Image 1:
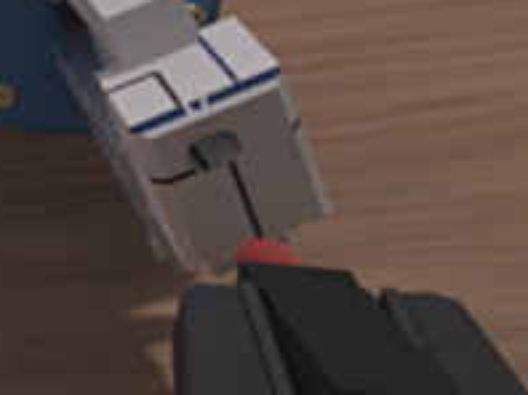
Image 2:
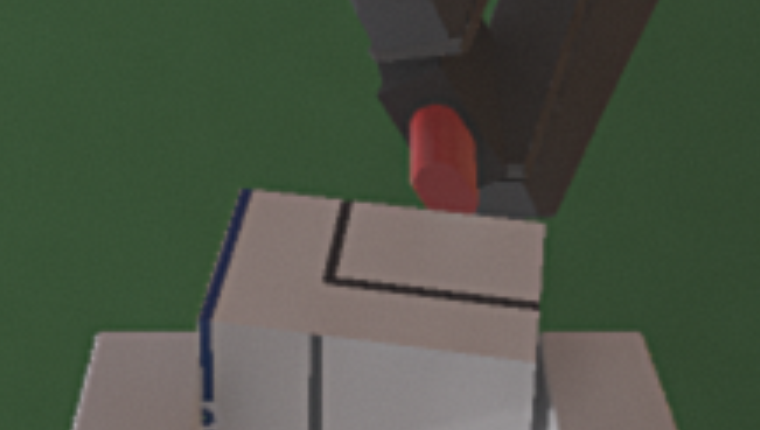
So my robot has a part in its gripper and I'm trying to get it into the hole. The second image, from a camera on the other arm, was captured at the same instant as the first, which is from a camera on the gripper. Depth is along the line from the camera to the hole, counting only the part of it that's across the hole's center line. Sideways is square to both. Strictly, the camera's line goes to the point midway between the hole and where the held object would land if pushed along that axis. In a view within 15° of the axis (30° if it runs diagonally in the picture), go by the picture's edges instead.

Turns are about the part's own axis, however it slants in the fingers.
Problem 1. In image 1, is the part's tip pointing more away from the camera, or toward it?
away
